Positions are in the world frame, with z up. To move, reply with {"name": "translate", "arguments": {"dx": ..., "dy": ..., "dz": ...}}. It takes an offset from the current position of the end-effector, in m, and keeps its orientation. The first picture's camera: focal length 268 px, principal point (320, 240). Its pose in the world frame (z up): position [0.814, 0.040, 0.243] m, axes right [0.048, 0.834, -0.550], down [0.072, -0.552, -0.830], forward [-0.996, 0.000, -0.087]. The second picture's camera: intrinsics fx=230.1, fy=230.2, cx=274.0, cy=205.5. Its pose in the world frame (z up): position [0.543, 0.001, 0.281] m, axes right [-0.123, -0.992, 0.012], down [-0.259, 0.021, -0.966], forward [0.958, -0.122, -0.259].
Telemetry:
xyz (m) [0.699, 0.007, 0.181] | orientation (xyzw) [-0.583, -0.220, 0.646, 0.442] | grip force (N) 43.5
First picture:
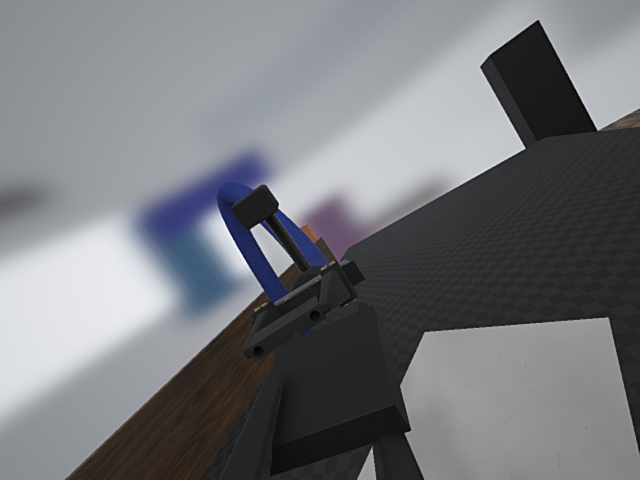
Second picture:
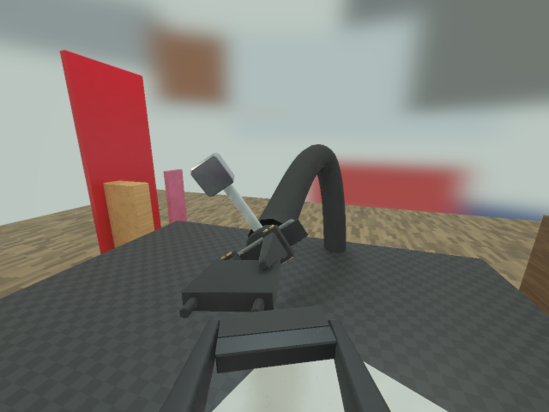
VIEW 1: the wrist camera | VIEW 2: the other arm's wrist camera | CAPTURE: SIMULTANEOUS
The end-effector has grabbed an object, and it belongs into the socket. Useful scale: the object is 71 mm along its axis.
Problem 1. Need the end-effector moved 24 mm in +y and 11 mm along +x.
{"name": "translate", "arguments": {"dx": 0.011, "dy": 0.024, "dz": 0.000}}

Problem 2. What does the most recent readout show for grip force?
43.5 N
